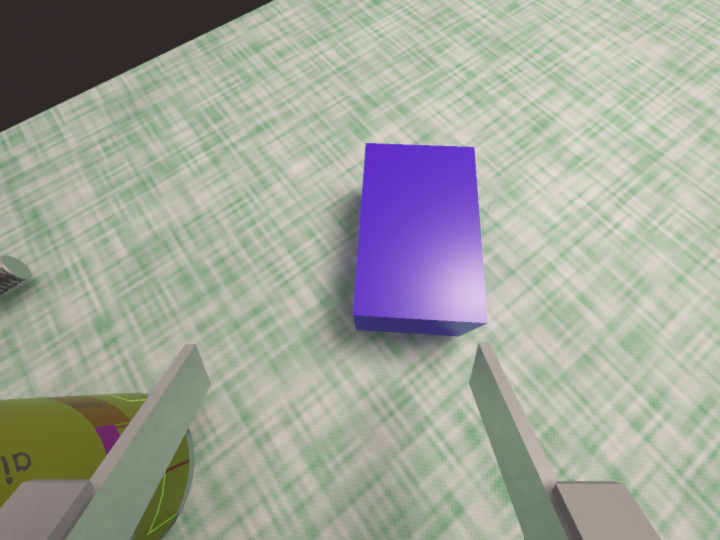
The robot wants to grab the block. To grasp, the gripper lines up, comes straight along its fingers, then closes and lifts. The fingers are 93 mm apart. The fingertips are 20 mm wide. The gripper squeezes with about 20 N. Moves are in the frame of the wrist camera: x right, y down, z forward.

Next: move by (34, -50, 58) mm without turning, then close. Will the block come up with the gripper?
Yes

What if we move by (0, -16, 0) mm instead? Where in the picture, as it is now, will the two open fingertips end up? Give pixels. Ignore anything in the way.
(204, 318) and (472, 316)

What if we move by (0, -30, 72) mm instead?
(267, 274) and (427, 272)

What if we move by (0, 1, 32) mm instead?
(240, 343) and (446, 342)

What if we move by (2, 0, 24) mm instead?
(239, 346) and (457, 344)

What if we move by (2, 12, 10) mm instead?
(224, 386) and (468, 386)

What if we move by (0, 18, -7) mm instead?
(194, 425) and (480, 425)
